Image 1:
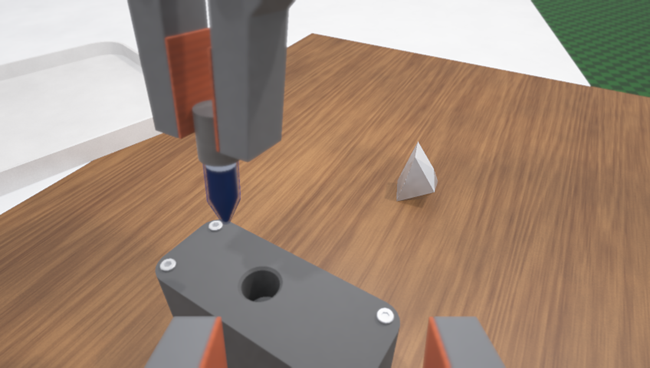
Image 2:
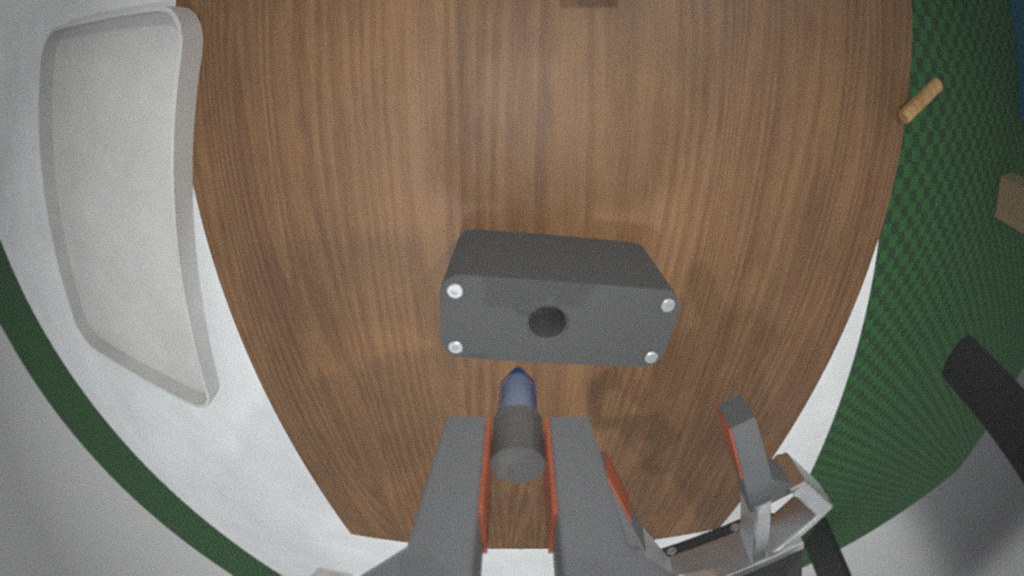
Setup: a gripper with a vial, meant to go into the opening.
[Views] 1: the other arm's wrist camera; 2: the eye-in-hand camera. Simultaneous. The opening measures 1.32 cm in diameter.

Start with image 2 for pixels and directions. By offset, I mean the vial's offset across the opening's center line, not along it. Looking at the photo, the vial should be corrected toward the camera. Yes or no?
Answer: No
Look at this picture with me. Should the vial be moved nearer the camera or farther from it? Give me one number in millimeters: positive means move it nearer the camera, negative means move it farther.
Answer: -1 mm
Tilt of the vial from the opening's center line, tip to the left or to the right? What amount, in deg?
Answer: 0°
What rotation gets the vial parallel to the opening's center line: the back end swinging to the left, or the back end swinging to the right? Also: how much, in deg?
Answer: 0°
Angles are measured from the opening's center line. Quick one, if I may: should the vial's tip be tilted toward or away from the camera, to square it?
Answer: Toward
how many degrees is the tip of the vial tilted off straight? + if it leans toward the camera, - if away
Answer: -7°
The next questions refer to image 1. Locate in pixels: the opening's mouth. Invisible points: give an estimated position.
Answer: (260, 283)
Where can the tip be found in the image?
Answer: (225, 222)
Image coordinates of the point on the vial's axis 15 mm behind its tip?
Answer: (222, 181)
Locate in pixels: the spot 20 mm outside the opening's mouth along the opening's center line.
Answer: (254, 243)
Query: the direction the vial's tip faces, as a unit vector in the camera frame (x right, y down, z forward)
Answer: [-0.06, 0.84, 0.54]
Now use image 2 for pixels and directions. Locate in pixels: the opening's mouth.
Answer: (547, 324)
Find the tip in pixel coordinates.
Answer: (517, 369)
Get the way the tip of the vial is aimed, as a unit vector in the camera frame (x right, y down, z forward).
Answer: [0.00, -0.39, 0.92]
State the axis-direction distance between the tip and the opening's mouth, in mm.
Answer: 24 mm
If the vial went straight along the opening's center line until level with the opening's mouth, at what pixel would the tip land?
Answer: (517, 323)
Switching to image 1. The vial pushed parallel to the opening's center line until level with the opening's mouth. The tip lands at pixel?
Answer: (236, 271)
